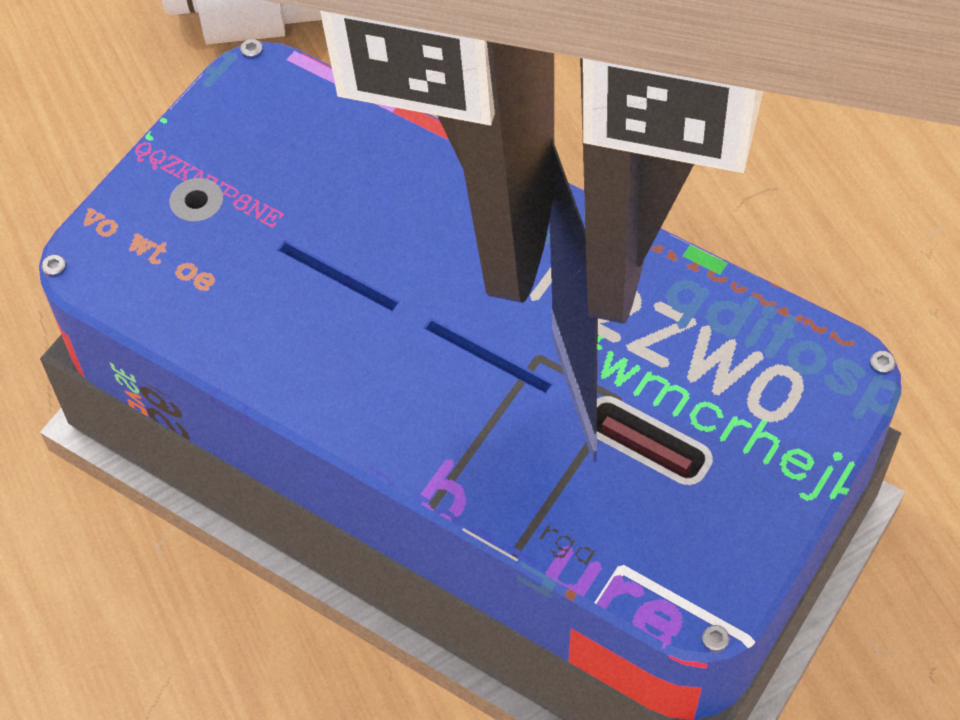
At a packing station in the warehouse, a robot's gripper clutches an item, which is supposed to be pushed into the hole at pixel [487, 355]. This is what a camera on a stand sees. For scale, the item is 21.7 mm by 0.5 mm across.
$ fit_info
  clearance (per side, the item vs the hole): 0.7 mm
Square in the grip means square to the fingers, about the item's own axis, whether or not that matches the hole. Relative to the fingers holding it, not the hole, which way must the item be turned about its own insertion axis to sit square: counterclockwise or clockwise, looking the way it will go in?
Clockwise
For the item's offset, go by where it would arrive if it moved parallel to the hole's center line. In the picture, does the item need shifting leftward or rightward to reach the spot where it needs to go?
It needs shifting leftward.
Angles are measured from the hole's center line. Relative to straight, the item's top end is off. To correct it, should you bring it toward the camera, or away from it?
away
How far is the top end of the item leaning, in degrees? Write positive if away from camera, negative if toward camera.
-3.4°
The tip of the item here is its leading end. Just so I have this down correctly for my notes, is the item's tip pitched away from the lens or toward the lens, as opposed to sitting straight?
Away
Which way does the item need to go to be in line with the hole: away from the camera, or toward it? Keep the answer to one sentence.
It needs to go away from the camera.
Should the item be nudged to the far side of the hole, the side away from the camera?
Yes
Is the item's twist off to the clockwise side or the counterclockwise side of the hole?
clockwise
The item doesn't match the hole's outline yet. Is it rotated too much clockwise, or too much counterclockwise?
It's rotated too much clockwise.
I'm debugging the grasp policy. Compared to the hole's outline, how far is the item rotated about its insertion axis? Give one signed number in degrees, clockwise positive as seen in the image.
42.3°
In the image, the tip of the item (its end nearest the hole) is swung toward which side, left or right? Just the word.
right
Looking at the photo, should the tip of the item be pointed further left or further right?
It should be pointed further left.
